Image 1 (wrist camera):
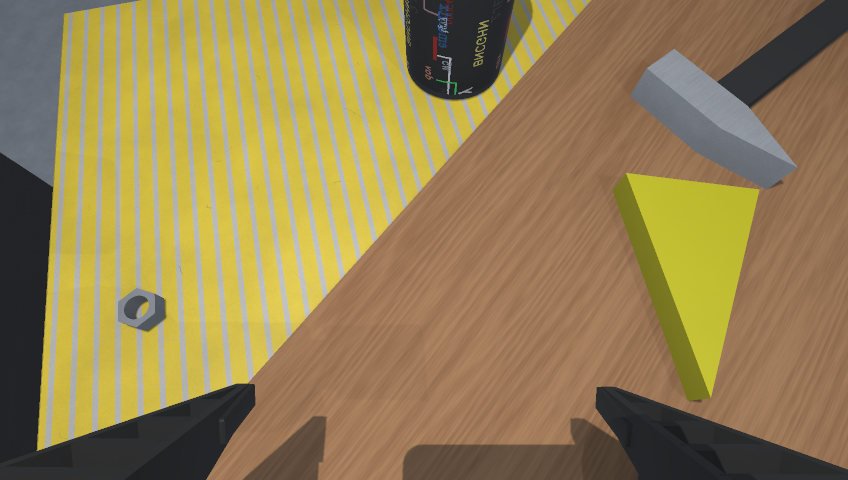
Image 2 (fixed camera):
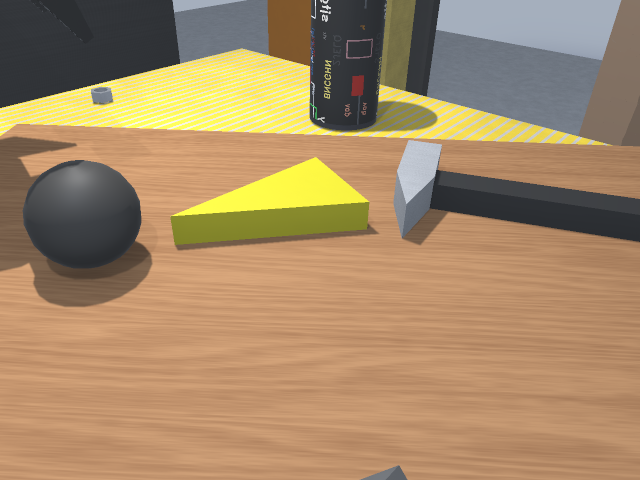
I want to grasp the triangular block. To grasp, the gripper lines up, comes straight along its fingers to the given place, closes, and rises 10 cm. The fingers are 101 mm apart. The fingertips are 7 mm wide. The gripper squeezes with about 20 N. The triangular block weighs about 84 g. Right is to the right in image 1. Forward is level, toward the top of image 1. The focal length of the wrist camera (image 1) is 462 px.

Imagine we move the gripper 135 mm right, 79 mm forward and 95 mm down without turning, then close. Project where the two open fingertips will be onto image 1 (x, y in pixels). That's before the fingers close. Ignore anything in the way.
(577, 256) and (761, 257)

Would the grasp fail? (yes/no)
no

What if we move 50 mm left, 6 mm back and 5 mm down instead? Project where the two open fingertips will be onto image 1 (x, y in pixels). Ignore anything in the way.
(94, 416) and (427, 419)

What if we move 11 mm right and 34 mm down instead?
(317, 401) and (593, 403)

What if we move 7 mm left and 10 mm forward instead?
(236, 359) and (566, 361)

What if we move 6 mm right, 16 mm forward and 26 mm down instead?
(302, 352) and (581, 354)
